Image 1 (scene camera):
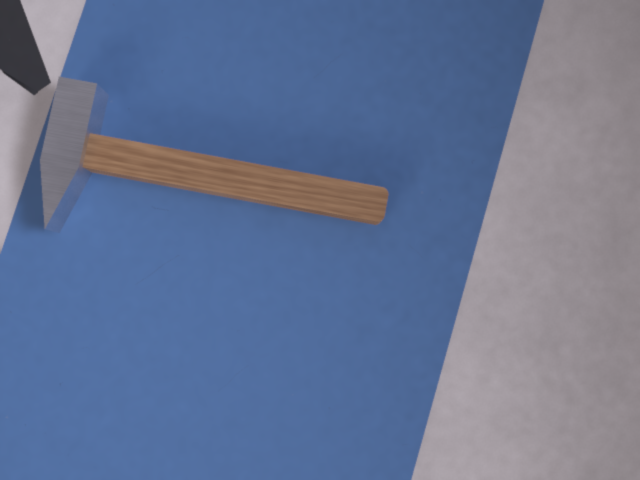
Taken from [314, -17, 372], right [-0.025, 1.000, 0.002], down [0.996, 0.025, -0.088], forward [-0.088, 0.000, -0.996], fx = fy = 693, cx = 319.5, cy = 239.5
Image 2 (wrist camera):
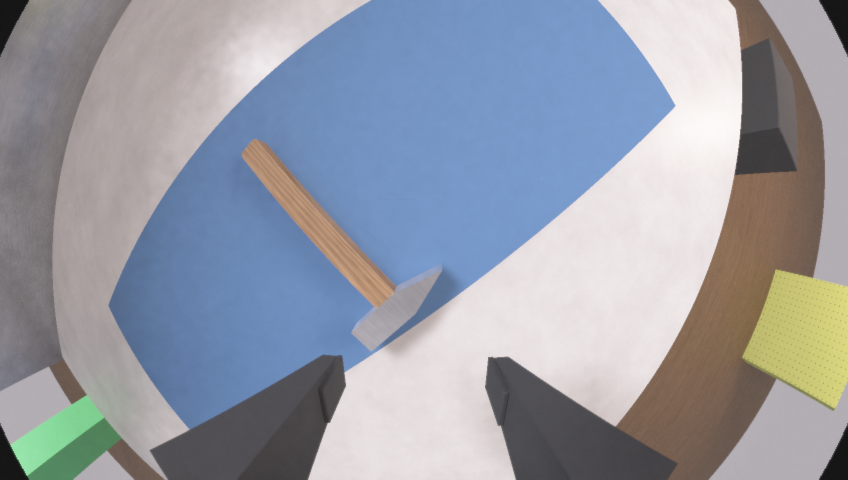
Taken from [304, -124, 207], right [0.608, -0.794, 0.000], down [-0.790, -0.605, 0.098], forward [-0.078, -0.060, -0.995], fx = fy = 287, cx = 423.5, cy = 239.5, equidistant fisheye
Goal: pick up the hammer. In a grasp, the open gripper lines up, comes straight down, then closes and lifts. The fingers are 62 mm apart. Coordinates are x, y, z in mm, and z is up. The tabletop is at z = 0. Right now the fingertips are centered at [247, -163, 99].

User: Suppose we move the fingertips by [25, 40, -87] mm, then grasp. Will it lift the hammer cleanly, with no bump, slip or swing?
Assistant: No

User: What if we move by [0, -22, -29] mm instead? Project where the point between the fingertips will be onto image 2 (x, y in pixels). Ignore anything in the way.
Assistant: [449, 366]

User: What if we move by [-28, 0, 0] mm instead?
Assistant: [378, 411]

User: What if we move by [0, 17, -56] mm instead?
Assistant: [394, 309]

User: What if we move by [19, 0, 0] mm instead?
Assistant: [442, 343]

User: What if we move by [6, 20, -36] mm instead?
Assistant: [394, 311]

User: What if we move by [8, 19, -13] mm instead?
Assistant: [392, 324]

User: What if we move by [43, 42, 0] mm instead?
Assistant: [394, 234]

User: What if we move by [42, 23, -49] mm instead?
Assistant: [430, 250]
